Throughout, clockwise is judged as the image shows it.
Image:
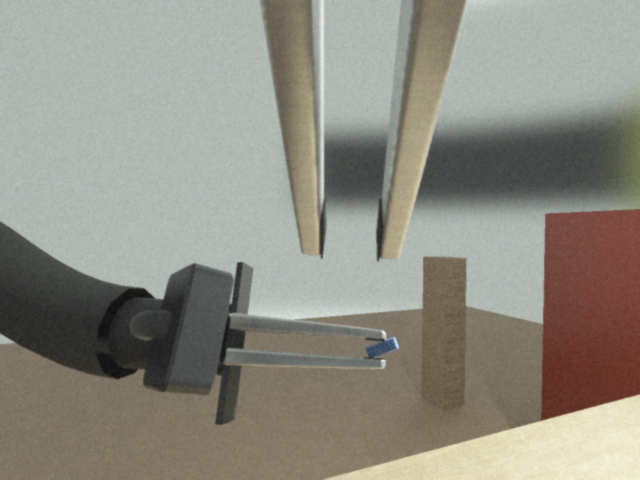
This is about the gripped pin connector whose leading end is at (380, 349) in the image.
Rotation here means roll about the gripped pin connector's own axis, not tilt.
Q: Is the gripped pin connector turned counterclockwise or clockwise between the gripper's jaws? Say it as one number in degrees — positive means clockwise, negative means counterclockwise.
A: -22.1
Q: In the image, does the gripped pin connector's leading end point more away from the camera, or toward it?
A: Toward
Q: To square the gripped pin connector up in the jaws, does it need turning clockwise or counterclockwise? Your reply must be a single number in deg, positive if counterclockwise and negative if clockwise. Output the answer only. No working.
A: -22.1
